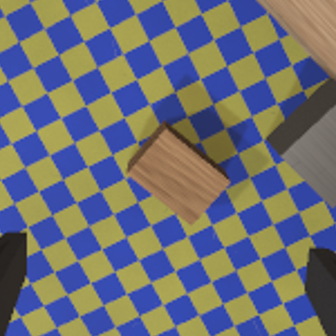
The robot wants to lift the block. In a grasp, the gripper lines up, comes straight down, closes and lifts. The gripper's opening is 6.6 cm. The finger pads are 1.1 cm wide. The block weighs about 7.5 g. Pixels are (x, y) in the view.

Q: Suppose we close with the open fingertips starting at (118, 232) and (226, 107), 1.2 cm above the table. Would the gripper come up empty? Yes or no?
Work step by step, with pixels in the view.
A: Way in: clear.
The fingers overlap it by 0.4 cm from their tips.
Width at the pads: 2.2 cm
Once gripped, the pads press on it head-on.
Weight: about 7.5 g
Center of mass: (177, 172), 0.3 cm horizontally from the middle of where it's gripped
The pads can hold that.
Answer: No
